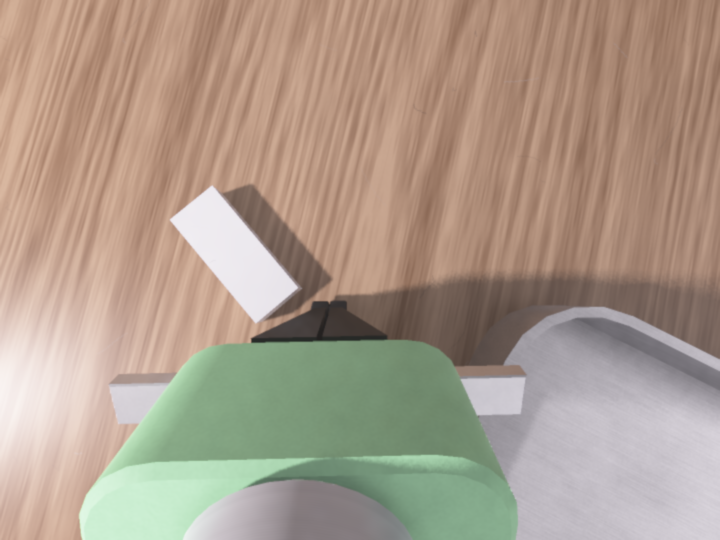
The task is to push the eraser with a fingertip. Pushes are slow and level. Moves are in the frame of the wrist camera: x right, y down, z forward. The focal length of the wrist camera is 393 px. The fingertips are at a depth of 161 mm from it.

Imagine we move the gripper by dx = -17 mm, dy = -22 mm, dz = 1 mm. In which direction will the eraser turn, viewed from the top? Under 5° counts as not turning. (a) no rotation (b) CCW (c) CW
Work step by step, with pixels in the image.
The push goes from (330, 318) to (289, 265).
In the image, it goes mostly up.
The center of mass is at (238, 255).
The push's line passes right of the center of mass.
Pushing up, right of the center of mass, turns it counterclockwise.
Answer: b
